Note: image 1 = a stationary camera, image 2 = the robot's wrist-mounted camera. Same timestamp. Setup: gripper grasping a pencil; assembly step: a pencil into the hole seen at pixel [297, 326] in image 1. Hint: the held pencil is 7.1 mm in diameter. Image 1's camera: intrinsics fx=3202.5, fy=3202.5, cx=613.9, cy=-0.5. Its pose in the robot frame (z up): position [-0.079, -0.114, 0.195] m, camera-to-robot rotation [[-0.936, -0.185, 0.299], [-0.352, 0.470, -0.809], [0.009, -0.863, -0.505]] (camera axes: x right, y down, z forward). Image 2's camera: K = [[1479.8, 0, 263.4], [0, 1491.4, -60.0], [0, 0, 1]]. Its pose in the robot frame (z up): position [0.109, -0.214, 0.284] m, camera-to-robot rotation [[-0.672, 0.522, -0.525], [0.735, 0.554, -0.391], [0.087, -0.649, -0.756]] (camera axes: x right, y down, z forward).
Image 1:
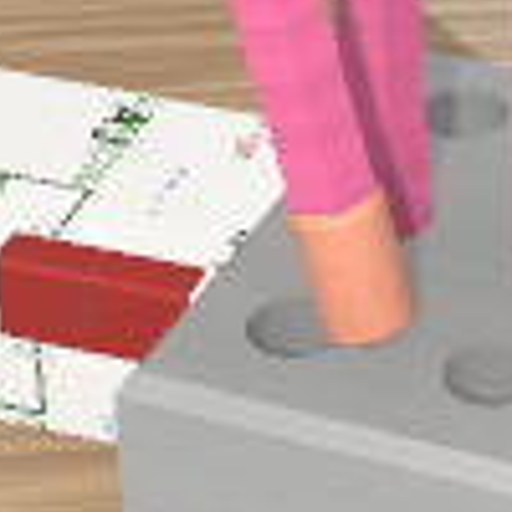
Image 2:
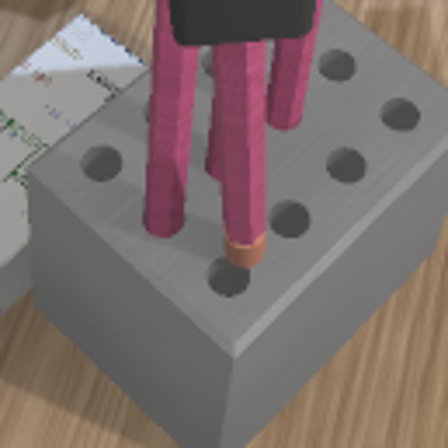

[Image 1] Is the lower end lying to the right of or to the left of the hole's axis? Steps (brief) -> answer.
Lower end at (371, 326), hole at (297, 326)
Gap along the axis ≈ 0.6 mm
Pushed straight in, it lands at (371, 333)
Its miss has a component of 74.1 px to the right
Scale that way ≈ 13.65 px/mm
Offset = 74.1 / 13.65 = 5.4 mm
=> Right
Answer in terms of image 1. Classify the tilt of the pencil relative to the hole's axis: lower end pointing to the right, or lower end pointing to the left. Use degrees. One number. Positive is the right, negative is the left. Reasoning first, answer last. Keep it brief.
Lower end at (371, 326)
20 mm back along its center line: (305, 98)
If it were straight, that would be at (363, 95)
The difference has a component of 58.0 px to the left
At about 14.28 px/mm, that's 58.0 / 14.28 = 4.1 mm
Its top leans asin(4.1 / 20) = 12° that way, so its lower end points to the right
=> 12
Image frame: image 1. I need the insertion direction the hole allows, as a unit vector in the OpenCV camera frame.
[-0.01, 0.86, 0.51]
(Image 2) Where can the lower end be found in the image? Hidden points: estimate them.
(244, 249)
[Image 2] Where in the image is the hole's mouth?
(228, 276)
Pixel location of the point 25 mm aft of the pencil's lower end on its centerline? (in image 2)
(243, 199)
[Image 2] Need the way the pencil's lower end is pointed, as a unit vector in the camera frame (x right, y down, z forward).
[0.00, 0.50, 0.87]
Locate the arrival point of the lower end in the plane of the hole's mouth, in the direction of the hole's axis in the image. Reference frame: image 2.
(244, 251)
